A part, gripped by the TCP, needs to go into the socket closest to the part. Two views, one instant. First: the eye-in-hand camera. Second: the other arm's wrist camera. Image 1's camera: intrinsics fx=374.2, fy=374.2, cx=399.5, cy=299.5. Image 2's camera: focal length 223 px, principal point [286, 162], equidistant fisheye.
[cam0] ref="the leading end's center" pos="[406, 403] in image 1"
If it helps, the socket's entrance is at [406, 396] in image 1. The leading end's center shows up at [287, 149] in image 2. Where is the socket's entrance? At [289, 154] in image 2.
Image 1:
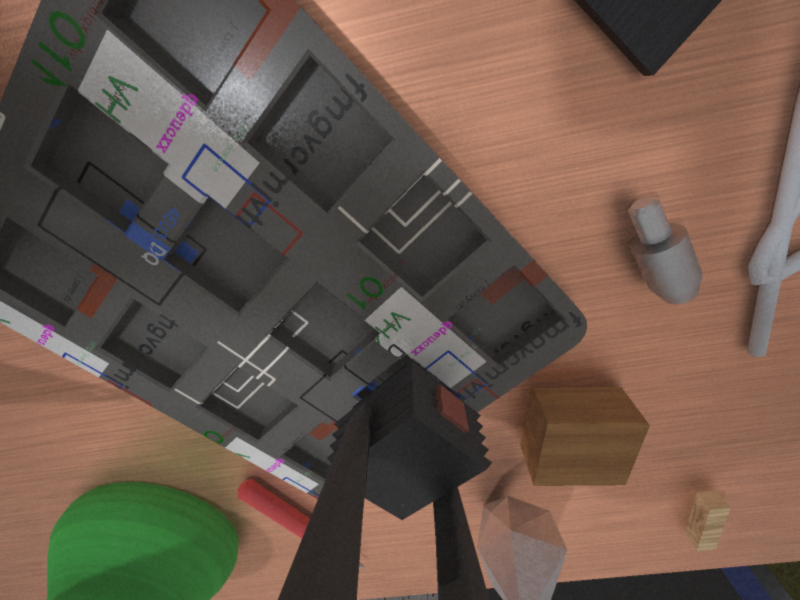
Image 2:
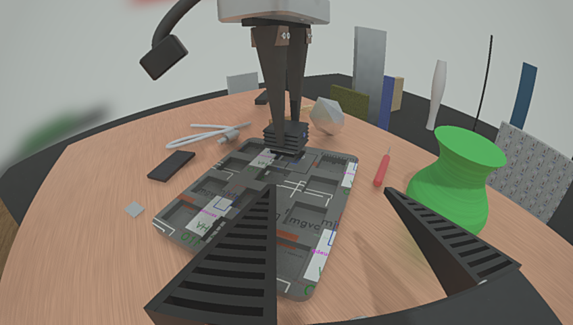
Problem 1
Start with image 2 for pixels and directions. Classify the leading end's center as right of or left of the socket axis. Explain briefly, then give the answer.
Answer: Leading end at [287, 149], socket at [289, 154]
Gap along the axis ≈ 7.1 mm
Pushed straight in, it lands at [287, 155]
Its miss has a component of 2.4 px left
Scale that way ≈ 0.87 px/mm
Offset = 2.4 / 0.87 = 2.8 mm
So: Left
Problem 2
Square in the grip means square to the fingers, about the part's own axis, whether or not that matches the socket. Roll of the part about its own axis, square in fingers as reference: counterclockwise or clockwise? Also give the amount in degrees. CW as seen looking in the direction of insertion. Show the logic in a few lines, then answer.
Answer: Across its leading end, its midline runs from [276, 147] to [298, 151]
Square in the fingers, that would run from [276, 147] to [298, 151]
So it's rolled about 0°
So: 0°
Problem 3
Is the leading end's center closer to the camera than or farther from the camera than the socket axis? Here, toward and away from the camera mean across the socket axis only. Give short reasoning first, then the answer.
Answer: Image 2: leading end at [287, 149], socket at [289, 154]
Image 1: leading end at [406, 403], socket at [406, 396]
Let g be the gap along the axis, d the offset away from image 2's camera, and s the offset to the right in image 2
s ≈ -2.8 mm
In image 2 it looks 5.6 mm out along the axis: 0.87 g + 0.5 d = 5.6
In image 1 it looks 0.0 mm across the axis (right is positive): 0.93 d - 0.36 s = 0.0
Solving: g = 7.1 mm, d = -1.1 mm
So: Closer
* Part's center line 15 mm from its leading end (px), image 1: [406, 435]
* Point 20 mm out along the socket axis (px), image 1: [406, 436]
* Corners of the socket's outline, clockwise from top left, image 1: [355, 396], [406, 355], [457, 396], [406, 432]
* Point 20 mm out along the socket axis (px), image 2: [289, 139]
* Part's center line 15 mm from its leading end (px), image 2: [286, 137]
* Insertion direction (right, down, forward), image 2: [0.03, 0.85, 0.53]
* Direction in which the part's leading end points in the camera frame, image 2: [0.03, 0.85, 0.53]
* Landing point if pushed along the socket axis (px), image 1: [406, 390]
